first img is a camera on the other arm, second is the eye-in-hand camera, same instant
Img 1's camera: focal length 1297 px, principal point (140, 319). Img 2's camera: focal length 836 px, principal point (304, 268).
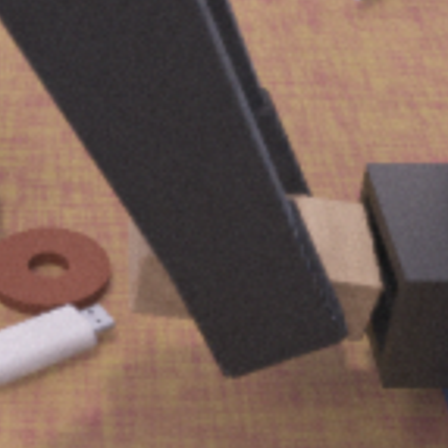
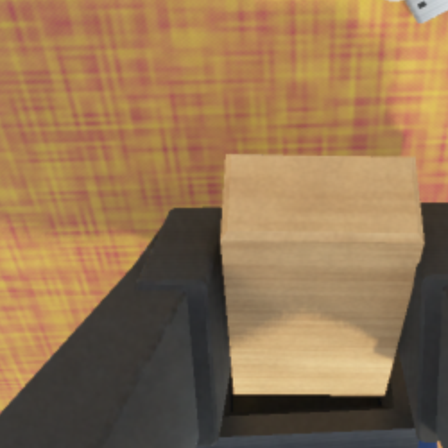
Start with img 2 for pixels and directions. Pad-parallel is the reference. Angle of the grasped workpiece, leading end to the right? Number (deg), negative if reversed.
-3

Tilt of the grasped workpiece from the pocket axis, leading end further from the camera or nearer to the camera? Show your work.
If it were straight, the grasped workpiece would be seen about 35° from end-on
It's seen about 28° from end-on
Its rear end leans 35 - 28 = 7° nearer to the camera, so its leading end points further from the camera
Final answer: Further

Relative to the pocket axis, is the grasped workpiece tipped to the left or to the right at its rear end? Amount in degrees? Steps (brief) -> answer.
Leading end at (308, 359)
30 mm back along its center line: (315, 270)
If it were straight, that would be at (305, 250)
The difference has a component of 9.5 px to the right
At about 6.31 px/mm, that's 9.5 / 6.31 = 1.5 mm
Its rear end leans asin(1.5 / 30) = 3° that way, so its leading end points to the left
Final answer: 3° right
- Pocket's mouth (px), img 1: (374, 273)
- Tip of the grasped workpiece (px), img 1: (364, 272)
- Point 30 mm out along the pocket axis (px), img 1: (232, 274)
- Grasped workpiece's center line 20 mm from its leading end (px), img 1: (272, 260)
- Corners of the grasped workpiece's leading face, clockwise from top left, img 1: (365, 211), (383, 288), (363, 336), (348, 258)
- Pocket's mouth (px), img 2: (304, 367)
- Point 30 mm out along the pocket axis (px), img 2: (299, 260)
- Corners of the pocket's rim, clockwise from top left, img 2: (230, 336), (374, 330), (382, 399), (228, 406)
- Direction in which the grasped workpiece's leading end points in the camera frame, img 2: [-0.03, 0.55, 0.83]
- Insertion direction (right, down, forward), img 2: [0.02, 0.66, 0.75]
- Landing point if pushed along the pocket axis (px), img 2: (309, 364)
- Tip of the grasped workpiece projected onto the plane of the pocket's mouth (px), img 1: (372, 272)
